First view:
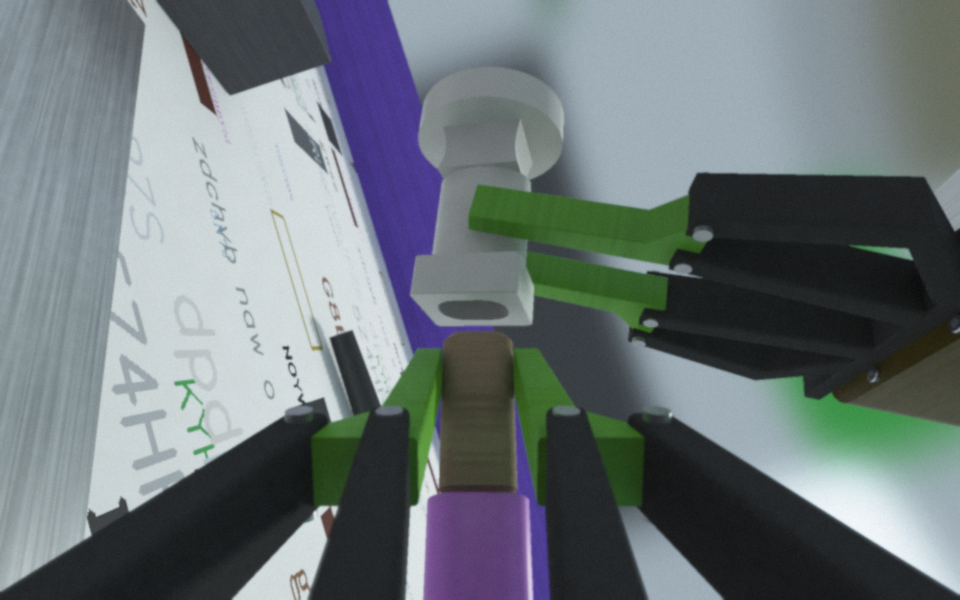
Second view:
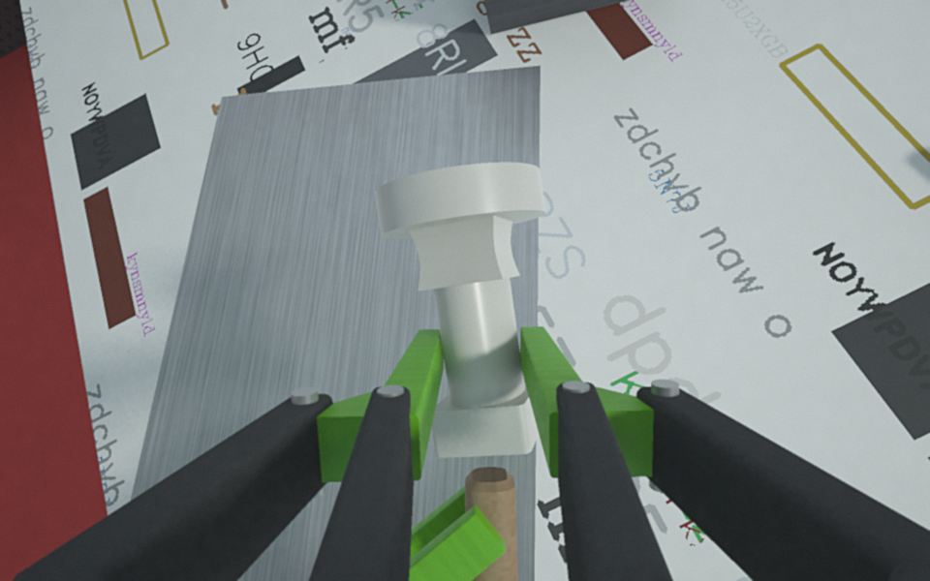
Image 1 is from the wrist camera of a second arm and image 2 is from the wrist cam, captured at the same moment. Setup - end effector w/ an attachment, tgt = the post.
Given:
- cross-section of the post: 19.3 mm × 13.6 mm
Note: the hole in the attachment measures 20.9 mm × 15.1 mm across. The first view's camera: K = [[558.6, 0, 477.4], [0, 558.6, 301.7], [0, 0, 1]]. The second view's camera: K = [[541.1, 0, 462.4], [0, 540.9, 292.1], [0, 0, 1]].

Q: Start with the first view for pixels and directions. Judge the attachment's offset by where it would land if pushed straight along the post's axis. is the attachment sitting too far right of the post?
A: no

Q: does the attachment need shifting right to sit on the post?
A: yes

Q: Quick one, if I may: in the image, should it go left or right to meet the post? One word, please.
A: right

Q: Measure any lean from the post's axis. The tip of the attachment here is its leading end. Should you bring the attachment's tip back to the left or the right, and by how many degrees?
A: The right, 5°

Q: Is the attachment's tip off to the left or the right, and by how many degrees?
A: The left, 5°

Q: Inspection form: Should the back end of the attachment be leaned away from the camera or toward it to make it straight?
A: The back end should be leaned 7° away from the camera.

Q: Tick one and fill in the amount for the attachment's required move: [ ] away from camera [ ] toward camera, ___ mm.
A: Toward camera, 2 mm
